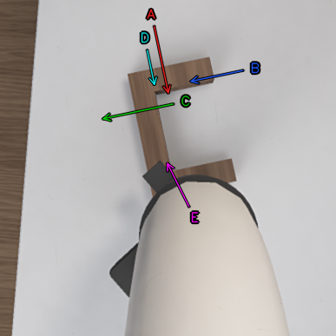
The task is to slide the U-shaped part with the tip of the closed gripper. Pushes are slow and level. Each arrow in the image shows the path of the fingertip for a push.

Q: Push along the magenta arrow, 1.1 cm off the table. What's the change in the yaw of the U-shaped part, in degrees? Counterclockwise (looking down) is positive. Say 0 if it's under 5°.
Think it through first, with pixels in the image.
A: The push goes from (189, 206) to (167, 163).
In the image, it goes mostly up.
The center of mass is at (172, 130).
The push's line passes left of the center of mass.
Pushing up, left of the center of mass, turns it clockwise.
Answer: -8
